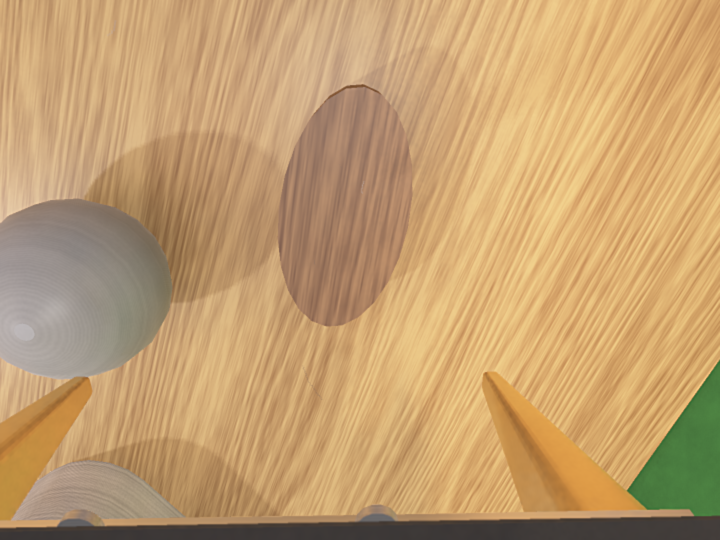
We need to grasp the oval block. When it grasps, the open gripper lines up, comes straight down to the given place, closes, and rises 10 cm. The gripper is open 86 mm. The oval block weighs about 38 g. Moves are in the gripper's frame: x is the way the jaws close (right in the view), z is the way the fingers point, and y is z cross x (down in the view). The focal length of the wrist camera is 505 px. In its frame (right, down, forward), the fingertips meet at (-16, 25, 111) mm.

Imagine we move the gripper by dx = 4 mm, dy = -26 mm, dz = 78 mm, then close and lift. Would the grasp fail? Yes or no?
No

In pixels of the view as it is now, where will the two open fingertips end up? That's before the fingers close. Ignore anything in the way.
(194, 187) and (445, 185)

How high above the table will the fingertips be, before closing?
13 mm
